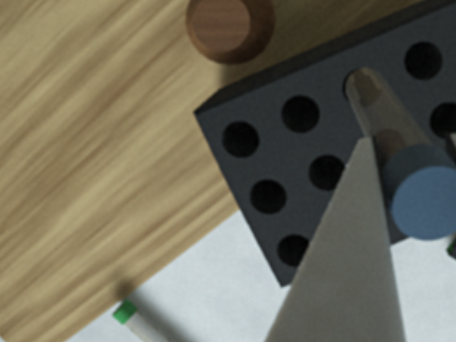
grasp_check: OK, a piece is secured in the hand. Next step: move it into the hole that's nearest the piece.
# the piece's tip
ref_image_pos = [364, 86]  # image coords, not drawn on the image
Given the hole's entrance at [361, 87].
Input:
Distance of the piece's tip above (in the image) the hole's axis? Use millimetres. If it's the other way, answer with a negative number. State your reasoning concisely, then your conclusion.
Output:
Tip at [364, 86], hole at [361, 87]
Gap along the axis ≈ 24.8 mm
Pushed straight in, it lands at [361, 75]
Its miss has a component of 12.1 px toward the top of the picture
Scale that way ≈ 2.66 px/mm
Offset = 12.1 / 2.66 = 4.5 mm
=> 4.5

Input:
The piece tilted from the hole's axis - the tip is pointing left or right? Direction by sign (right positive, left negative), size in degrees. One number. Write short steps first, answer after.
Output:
Tip at [364, 86]
50 mm back along its center line: [393, 135]
If it were straight, that would be at [376, 117]
The difference has a component of 17.6 px right
At about 3.99 px/mm, that's 17.6 / 3.99 = 4.4 mm
Its rear end leans asin(4.4 / 50) = 5° that way, so its tip points left
=> -5

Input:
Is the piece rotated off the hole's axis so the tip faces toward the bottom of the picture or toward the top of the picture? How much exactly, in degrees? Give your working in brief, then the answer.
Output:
Tip at [364, 86]
50 mm back along its center line: [393, 135]
If it were straight, that would be at [376, 117]
The difference has a component of 17.9 px toward the bottom of the picture
At about 3.9 px/mm, that's 17.9 / 3.9 = 4.6 mm
Its rear end leans asin(4.6 / 50) = 5° that way, so its tip points toward the top of the picture
=> 5 deg up

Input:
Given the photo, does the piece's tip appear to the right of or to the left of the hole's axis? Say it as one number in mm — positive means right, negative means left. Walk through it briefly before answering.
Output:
Tip at [364, 86], hole at [361, 87]
Gap along the axis ≈ 24.8 mm
Pushed straight in, it lands at [361, 75]
Its miss has a component of 0.7 px left
Scale that way ≈ 2.68 px/mm
Offset = 0.7 / 2.68 = 0.3 mm
=> -0.3

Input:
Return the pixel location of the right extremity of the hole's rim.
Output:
[381, 87]

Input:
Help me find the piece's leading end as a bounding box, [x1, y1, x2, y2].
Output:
[347, 69, 382, 103]

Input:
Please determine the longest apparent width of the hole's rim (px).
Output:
40

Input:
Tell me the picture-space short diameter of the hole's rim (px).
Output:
39

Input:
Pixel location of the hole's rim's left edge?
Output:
[342, 87]

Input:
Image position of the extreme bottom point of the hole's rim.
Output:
[361, 107]

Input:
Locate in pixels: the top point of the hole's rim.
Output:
[362, 68]

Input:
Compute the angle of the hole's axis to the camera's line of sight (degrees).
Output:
10
